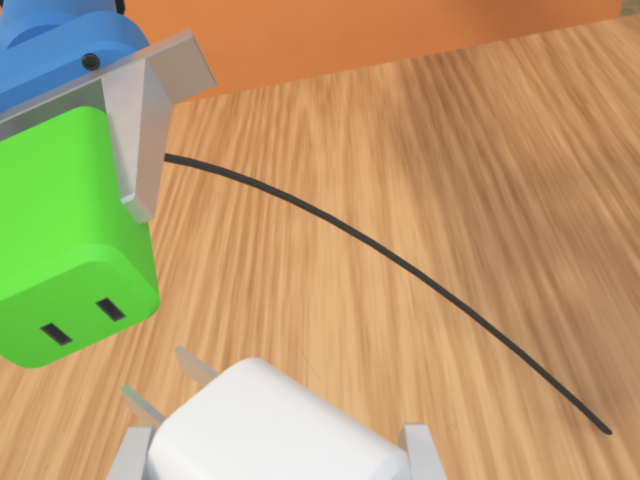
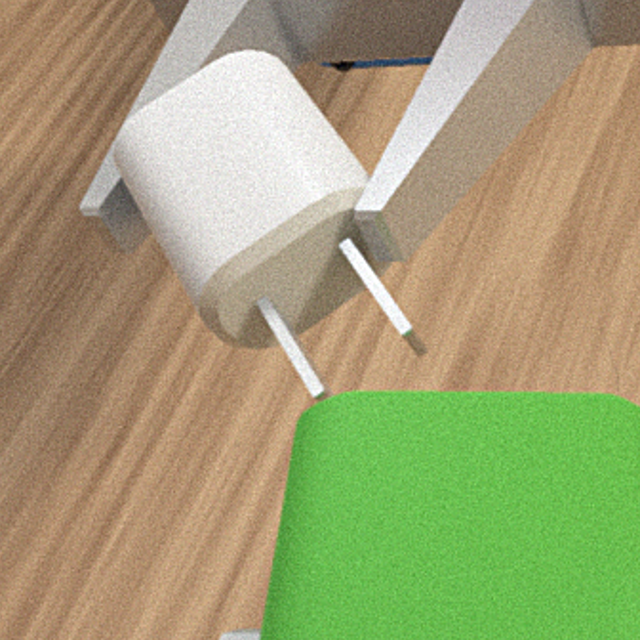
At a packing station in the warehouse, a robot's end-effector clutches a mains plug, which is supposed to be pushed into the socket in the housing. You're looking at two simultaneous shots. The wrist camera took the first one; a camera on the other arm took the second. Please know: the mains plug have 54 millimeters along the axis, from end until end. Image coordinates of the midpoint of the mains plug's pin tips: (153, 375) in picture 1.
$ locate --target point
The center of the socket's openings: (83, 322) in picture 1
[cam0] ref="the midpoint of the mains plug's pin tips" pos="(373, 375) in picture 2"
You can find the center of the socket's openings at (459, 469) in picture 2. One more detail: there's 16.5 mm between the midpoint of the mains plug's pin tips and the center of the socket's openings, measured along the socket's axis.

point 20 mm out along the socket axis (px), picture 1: (86, 402)
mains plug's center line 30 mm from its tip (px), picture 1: (255, 457)
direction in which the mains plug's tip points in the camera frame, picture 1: [-0.75, -0.32, 0.58]
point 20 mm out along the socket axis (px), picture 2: (467, 323)
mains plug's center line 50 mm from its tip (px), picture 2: (216, 136)
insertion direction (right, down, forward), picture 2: [0.01, 0.76, -0.66]
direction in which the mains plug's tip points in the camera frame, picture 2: [0.55, 0.65, -0.53]
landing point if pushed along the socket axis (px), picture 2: (359, 495)
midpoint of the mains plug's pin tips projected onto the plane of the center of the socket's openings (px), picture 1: (146, 314)
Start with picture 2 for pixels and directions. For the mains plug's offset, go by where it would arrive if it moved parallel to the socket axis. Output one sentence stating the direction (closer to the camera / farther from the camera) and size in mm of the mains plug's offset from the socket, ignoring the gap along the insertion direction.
The mains plug is 7.1 mm farther from the camera.
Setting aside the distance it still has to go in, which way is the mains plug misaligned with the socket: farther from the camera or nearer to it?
Farther
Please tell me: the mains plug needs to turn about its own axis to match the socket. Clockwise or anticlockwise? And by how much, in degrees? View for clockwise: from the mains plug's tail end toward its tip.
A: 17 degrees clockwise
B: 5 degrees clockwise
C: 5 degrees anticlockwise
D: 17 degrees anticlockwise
D
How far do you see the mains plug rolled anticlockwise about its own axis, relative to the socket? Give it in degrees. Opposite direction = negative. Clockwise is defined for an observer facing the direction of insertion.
-17
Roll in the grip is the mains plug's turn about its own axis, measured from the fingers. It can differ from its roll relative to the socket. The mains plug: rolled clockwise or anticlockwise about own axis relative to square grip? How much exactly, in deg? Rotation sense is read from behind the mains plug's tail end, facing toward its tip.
anticlockwise, 9 degrees
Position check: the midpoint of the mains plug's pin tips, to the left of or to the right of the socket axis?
left
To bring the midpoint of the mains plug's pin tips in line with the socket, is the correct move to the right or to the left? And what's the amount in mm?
right, 10.7 mm
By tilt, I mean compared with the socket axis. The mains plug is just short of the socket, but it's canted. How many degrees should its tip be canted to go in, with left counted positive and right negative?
+33°
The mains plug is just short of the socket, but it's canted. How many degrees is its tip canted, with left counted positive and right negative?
-33°
